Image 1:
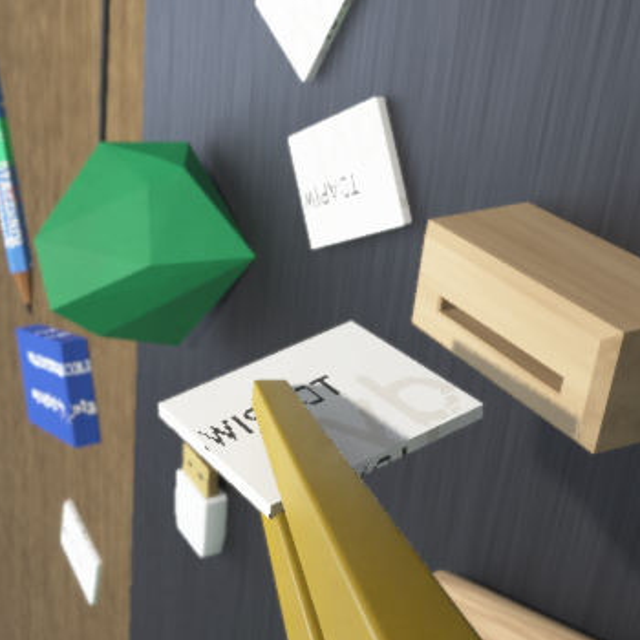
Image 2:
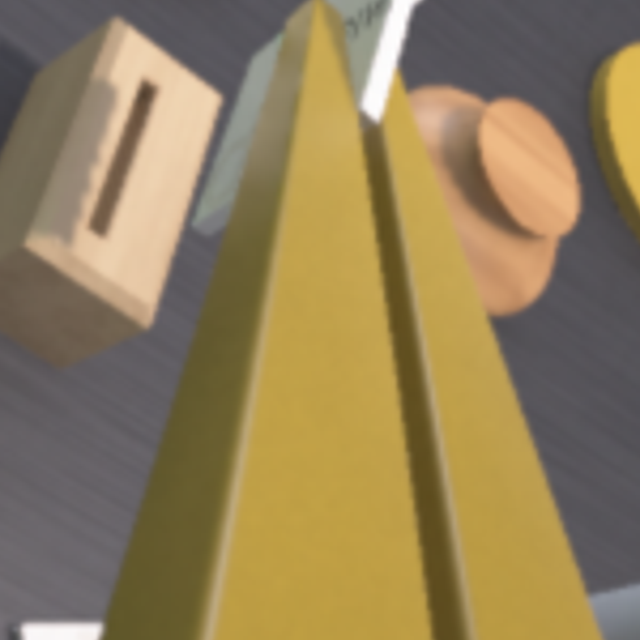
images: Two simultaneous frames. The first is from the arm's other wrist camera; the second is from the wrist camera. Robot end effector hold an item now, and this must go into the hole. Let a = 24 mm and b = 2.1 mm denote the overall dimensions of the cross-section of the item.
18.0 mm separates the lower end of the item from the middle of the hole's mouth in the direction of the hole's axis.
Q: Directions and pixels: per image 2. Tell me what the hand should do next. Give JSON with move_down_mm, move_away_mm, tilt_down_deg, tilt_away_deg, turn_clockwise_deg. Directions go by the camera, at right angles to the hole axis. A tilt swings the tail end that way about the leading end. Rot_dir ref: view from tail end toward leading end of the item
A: {"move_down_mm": -5.3, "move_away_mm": 2.9, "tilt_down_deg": 4, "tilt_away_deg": 10, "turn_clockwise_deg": 0}
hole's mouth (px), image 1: [495, 342]
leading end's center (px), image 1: [413, 365]
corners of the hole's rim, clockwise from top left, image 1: [440, 297], [561, 378], [557, 394], [437, 312]
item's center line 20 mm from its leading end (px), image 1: [289, 421]
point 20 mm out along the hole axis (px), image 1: [373, 368]
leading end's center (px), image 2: [230, 144]
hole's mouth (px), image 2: [125, 154]
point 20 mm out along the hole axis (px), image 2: [232, 87]
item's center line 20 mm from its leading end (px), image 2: [329, 69]
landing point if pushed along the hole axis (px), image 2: [133, 201]
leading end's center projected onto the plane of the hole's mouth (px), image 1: [525, 341]
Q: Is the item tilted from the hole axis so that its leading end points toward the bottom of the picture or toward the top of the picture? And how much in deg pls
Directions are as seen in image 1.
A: 10 degrees up
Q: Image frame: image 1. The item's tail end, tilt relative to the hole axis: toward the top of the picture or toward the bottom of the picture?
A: down
